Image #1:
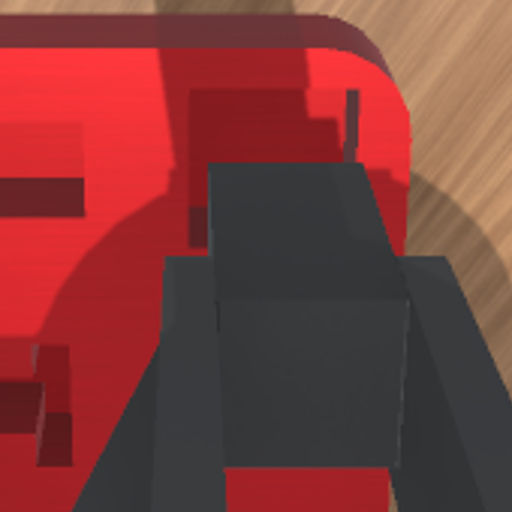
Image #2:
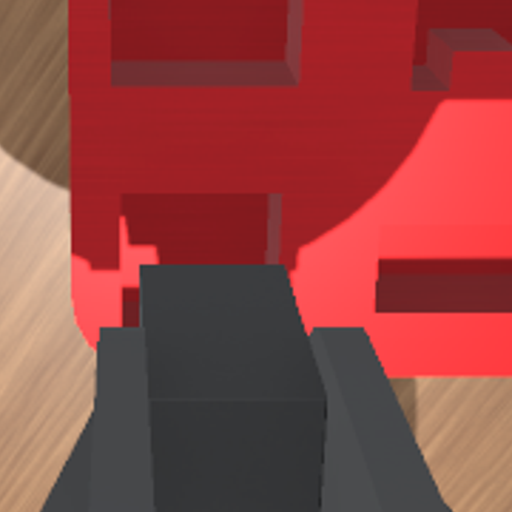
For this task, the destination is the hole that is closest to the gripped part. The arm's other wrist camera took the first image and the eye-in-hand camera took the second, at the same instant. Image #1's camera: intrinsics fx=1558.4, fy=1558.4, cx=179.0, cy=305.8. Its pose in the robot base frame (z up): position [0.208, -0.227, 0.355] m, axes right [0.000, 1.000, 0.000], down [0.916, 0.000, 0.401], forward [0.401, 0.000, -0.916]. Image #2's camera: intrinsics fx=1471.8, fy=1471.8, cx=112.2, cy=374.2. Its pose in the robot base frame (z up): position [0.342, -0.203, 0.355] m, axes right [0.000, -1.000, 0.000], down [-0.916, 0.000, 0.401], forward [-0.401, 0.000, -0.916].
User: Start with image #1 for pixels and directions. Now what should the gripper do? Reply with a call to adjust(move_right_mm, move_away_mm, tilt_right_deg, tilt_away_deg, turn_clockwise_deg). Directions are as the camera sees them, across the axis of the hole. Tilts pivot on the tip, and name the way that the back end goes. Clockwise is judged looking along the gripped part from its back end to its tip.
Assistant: adjust(0.0, 0.0, 0, 0, 0)
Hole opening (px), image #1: (272, 170)
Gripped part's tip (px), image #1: (283, 234)
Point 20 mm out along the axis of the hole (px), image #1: (281, 225)
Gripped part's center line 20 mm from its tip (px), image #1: (295, 302)
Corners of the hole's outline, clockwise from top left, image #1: (189, 89), (360, 89), (352, 248), (188, 248)
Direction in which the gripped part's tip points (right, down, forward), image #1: [0.00, -0.40, 0.92]
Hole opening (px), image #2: (200, 269)
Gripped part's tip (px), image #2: (210, 331)
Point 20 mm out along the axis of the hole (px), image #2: (208, 322)
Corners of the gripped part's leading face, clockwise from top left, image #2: (139, 263), (284, 263), (278, 395), (138, 395)
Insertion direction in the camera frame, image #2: [0.00, -0.40, 0.92]
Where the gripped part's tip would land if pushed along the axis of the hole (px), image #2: (200, 269)
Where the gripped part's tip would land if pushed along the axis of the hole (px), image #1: (272, 170)
